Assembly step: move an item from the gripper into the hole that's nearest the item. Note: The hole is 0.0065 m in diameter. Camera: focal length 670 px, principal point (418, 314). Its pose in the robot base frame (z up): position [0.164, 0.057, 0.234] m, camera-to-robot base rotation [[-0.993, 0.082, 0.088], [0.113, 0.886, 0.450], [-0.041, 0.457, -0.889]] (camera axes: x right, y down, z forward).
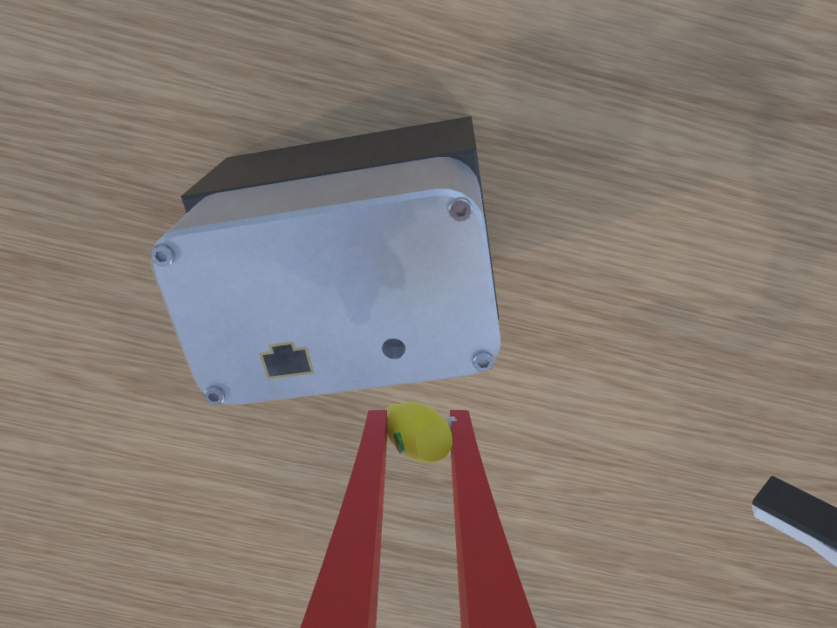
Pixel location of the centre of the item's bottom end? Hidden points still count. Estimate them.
(393, 415)
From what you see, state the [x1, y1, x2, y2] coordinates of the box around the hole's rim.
[381, 338, 405, 359]
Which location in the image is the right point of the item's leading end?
(402, 416)
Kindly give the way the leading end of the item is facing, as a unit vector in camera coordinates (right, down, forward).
[-0.30, -0.03, 0.95]
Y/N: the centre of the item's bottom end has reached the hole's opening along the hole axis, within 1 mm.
No
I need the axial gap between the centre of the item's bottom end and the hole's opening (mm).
29.4
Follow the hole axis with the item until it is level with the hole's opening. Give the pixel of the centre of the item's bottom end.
(401, 352)
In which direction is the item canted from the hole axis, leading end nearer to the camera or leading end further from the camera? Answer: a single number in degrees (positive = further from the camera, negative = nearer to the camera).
27.9
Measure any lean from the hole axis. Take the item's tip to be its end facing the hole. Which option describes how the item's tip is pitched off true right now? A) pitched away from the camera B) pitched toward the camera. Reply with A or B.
A
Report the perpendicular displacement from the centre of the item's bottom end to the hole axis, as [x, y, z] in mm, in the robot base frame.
[2.1, -1.1, 0.0]
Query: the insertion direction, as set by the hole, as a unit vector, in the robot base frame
[0.00, 0.00, -1.00]
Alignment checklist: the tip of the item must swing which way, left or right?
right
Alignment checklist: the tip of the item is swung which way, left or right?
left
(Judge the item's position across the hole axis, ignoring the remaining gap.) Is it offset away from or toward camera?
Away
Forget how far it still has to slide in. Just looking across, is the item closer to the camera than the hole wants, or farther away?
farther away
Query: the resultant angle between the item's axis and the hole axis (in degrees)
31.9
